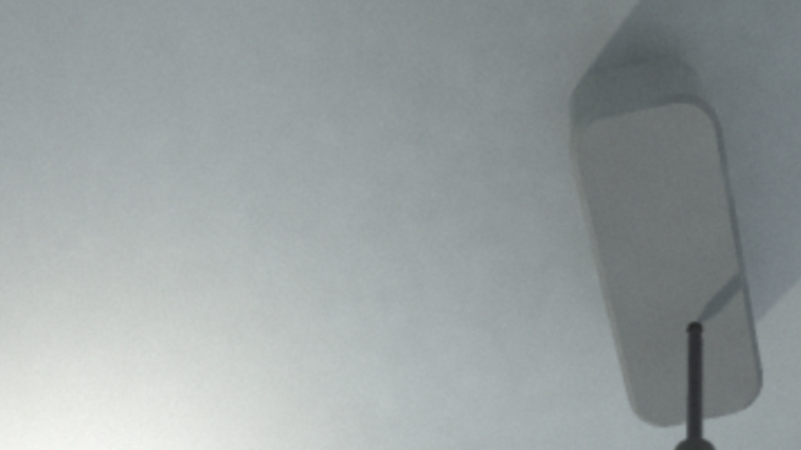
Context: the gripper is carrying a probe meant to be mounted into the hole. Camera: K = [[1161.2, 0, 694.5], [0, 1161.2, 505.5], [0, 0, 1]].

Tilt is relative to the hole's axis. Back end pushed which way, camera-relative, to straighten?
Toward the camera.
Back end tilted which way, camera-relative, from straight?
Away from the camera.
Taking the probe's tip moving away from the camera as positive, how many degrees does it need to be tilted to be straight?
8.2°
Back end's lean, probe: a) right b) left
b
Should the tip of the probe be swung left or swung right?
It should be swung left.
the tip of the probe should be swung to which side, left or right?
left
